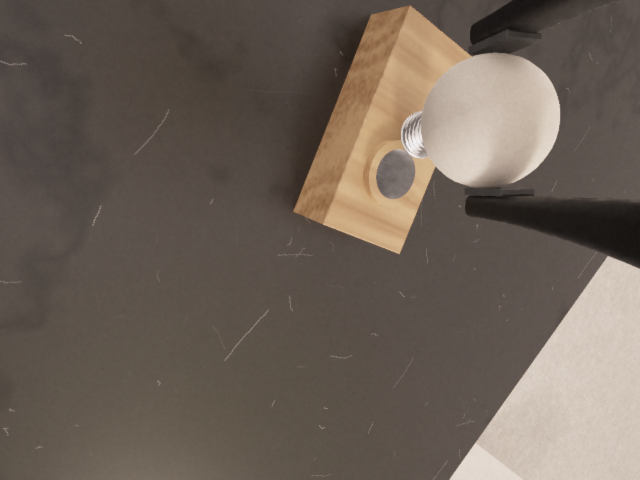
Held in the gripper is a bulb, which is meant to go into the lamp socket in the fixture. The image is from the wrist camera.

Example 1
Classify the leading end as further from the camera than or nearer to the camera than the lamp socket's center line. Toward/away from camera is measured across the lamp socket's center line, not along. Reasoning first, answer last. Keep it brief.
Leading end at [419, 135], lamp socket at [396, 174]
Gap along the axis ≈ 2.2 mm
Pushed straight in, it lands at [415, 135]
Its miss has a component of 12.1 px further from the camera
Scale that way ≈ 2.05 px/mm
Offset = 12.1 / 2.05 = 5.9 mm
So: Further
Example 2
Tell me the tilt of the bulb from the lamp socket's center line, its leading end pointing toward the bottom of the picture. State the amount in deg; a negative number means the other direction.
7
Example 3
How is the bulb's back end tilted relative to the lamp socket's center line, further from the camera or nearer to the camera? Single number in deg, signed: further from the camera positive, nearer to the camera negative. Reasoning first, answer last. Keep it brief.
Leading end at [419, 135]
50 mm back along its center line: [513, 117]
If it were straight, that would be at [540, 146]
The difference has a component of 27.4 px nearer to the camera
At about 2.31 px/mm, that's 27.4 / 2.31 = 11.9 mm
Its back end leans asin(11.9 / 50) = 14° that way, so its leading end points further from the camera
So: -14
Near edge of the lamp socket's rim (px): [376, 172]
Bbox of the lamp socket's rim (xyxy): [376, 149, 415, 199]
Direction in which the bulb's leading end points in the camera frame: [-0.31, -0.11, 0.95]
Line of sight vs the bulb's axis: 30 degrees
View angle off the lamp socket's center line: 40 degrees
